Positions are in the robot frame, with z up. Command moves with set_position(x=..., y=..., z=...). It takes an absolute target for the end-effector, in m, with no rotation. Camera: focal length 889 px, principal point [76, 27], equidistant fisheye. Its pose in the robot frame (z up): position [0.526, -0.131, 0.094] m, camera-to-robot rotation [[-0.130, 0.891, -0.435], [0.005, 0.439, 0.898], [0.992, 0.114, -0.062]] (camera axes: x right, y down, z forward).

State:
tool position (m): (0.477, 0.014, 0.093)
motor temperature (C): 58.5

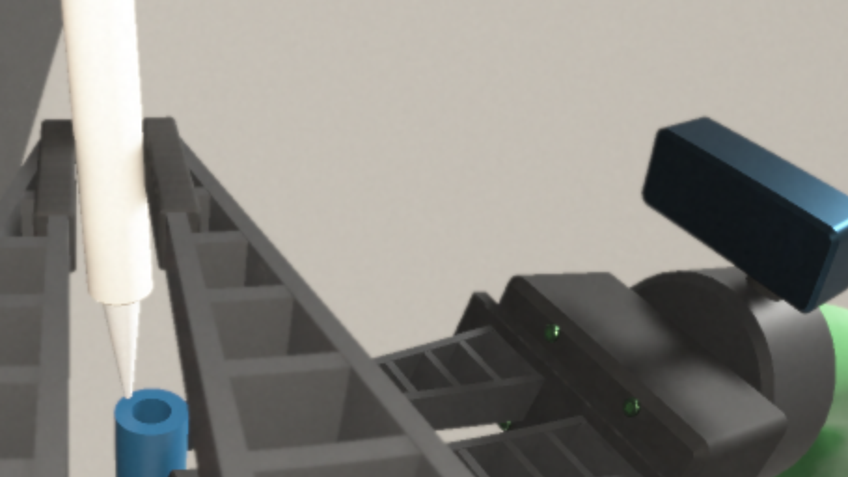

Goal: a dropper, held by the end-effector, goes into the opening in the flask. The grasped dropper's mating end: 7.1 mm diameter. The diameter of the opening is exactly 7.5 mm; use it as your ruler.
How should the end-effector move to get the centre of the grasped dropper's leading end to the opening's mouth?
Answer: set_position(x=0.479, y=0.012, z=0.098)
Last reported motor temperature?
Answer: 58.5 C
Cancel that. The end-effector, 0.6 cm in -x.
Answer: set_position(x=0.471, y=0.014, z=0.093)
